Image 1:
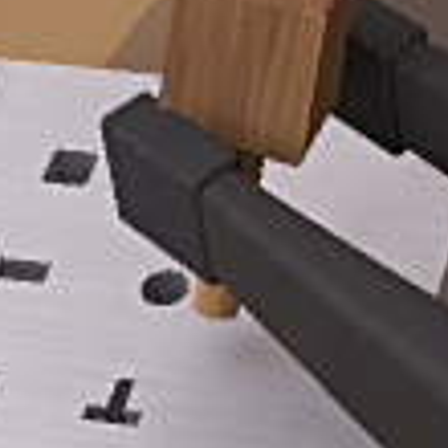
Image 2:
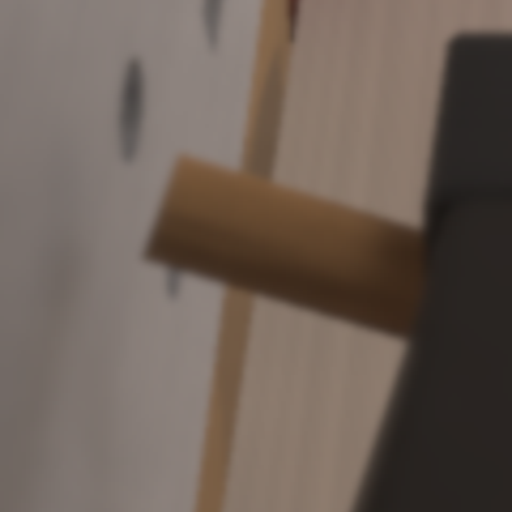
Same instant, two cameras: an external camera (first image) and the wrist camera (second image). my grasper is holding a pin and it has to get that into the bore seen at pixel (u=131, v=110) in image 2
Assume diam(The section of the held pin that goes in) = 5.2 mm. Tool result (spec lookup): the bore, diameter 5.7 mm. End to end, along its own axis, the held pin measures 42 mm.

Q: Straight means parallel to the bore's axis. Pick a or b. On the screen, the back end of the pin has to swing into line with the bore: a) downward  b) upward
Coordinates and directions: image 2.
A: b

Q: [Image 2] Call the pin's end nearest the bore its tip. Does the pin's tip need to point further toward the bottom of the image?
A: Yes

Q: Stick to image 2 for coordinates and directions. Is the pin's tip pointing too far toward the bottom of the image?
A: No

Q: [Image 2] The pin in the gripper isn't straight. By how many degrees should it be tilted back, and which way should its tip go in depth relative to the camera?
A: 10°, tip away from the camera

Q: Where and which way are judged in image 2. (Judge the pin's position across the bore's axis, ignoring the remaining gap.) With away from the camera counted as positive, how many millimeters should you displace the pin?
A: 8.2 mm

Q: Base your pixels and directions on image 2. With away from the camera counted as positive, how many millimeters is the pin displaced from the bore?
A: -8.2 mm

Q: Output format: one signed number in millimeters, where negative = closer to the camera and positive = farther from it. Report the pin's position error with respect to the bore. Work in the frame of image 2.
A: -8.2

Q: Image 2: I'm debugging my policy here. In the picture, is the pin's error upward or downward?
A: Downward
